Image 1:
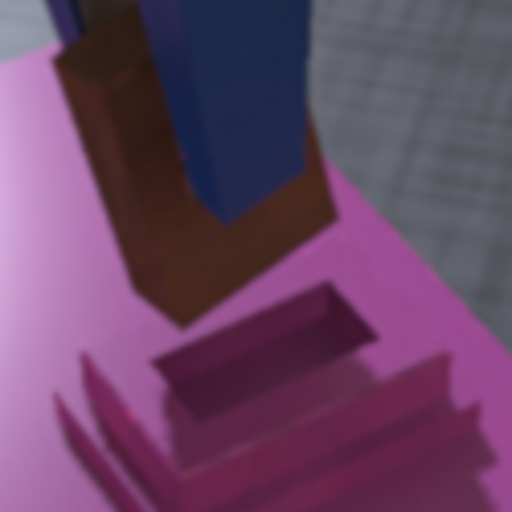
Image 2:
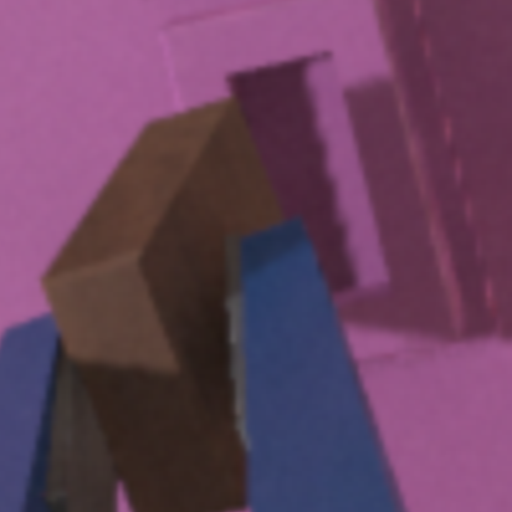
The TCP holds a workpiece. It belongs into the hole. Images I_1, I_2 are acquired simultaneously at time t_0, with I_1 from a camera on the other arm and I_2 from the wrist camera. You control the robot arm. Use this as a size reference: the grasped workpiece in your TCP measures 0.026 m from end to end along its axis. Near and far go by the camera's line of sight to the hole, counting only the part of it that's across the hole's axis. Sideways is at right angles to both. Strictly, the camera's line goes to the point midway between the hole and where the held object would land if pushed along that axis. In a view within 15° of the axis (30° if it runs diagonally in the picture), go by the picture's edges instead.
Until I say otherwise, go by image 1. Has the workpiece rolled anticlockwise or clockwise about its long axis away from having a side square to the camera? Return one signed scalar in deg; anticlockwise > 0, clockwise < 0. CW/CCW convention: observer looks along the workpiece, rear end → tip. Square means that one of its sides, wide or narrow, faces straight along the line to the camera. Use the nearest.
26
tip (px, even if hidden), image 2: (235, 214)
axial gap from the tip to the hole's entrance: 7 mm

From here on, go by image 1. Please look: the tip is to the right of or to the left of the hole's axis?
left
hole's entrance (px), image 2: (307, 183)
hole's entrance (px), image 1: (265, 349)

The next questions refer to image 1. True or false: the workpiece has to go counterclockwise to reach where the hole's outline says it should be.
False.

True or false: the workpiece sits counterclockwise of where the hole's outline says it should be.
True.

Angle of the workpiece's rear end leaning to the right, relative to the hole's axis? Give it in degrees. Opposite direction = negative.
-12

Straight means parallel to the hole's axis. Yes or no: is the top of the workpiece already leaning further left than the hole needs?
yes
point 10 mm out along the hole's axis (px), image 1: (263, 264)
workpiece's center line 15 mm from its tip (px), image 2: (184, 312)
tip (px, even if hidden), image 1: (237, 260)
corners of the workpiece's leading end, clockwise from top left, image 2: (155, 124), (232, 99), (315, 306), (237, 328)
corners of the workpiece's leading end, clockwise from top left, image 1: (141, 295), (288, 192), (333, 224), (185, 330)
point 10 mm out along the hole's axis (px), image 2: (291, 216)
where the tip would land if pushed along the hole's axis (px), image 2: (248, 193)
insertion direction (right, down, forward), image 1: [0.03, 0.64, 0.77]
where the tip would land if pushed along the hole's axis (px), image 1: (239, 315)

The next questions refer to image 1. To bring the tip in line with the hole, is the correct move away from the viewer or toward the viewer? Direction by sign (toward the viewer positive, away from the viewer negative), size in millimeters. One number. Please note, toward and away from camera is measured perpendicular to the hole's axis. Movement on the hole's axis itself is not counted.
4

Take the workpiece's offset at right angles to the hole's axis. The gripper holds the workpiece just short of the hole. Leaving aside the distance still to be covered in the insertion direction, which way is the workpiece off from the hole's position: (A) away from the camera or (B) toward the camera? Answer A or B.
A
